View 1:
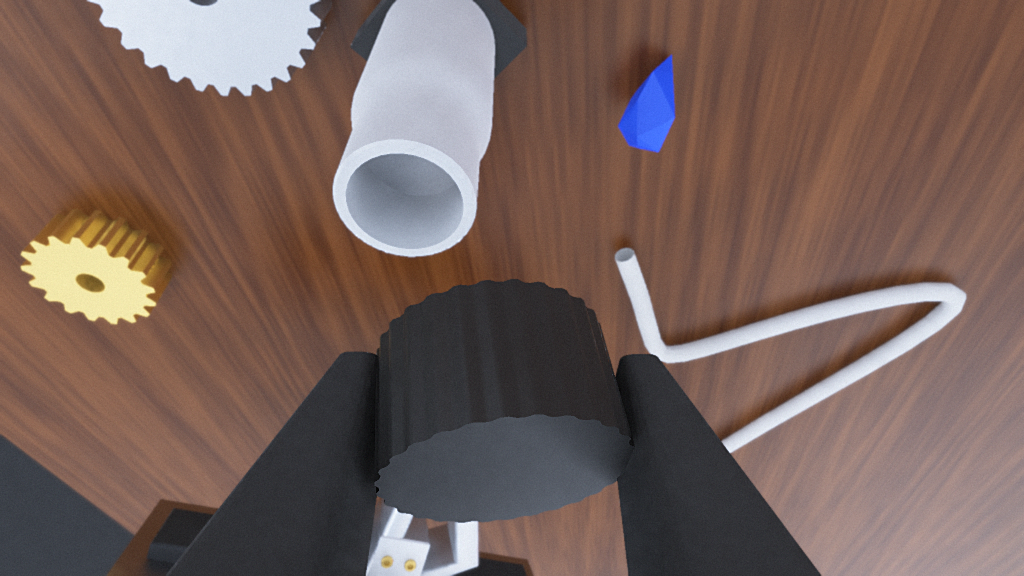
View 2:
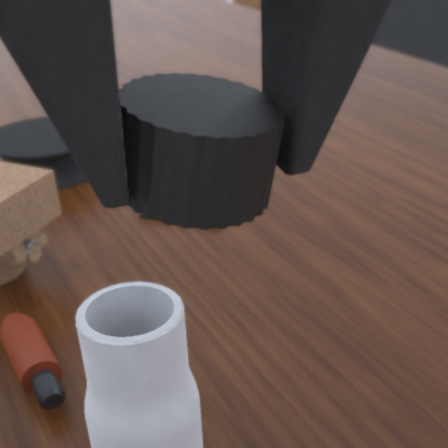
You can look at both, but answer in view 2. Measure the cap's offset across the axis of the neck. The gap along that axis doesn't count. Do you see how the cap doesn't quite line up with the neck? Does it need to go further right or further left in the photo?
It needs to go further left.

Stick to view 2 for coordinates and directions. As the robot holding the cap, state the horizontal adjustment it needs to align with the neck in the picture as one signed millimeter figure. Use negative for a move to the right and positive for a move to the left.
+15.8 mm

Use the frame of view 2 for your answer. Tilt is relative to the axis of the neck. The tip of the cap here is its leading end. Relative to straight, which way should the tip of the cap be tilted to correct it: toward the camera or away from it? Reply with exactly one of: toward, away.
toward

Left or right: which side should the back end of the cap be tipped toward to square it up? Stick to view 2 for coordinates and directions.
Left

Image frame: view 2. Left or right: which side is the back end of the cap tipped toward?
Right

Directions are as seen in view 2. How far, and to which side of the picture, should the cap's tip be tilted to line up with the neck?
9° to the right
